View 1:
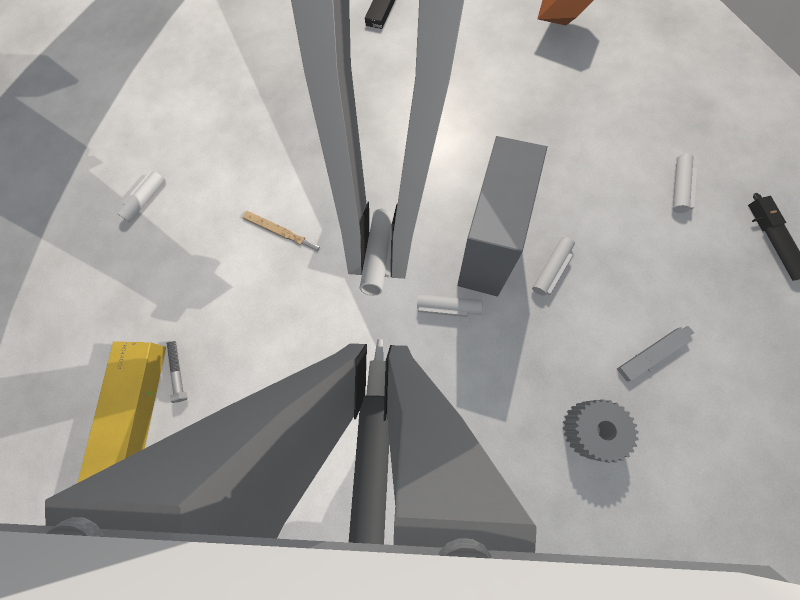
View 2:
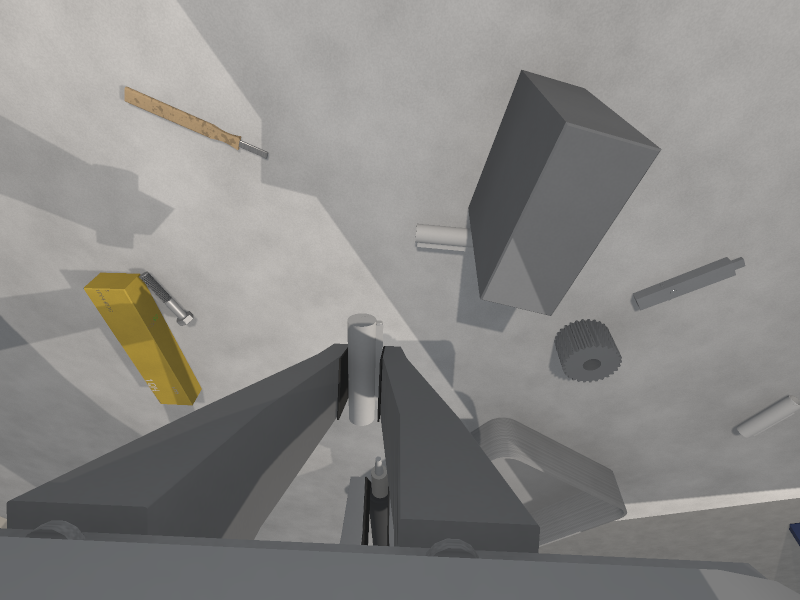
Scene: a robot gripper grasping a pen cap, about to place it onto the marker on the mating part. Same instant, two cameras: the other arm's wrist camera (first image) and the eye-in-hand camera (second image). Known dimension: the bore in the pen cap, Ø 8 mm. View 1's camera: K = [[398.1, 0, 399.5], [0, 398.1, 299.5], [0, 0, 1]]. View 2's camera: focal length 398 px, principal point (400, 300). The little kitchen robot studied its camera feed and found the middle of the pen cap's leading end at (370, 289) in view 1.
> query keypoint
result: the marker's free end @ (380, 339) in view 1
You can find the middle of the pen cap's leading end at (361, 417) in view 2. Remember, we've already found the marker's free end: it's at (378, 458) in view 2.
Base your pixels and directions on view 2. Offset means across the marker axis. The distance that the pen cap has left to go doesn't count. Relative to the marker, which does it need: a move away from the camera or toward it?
toward
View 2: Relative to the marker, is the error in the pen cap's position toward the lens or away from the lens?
Away from the lens
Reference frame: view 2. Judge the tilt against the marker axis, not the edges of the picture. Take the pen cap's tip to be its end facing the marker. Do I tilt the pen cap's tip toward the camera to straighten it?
No.
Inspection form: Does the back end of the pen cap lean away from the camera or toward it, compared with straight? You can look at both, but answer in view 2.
The back end leans 8.3° away from the camera.
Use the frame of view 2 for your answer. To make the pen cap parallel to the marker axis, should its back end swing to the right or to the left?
left
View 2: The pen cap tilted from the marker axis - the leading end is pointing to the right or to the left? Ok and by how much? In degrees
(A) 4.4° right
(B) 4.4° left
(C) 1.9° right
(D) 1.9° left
B
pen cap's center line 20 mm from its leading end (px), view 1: (377, 252)
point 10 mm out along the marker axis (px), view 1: (381, 316)
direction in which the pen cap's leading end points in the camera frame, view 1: [-0.10, 0.85, -0.52]
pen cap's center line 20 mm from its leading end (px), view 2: (361, 374)
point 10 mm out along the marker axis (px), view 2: (377, 443)
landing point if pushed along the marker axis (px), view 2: (365, 453)
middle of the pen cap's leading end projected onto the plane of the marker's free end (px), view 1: (366, 341)
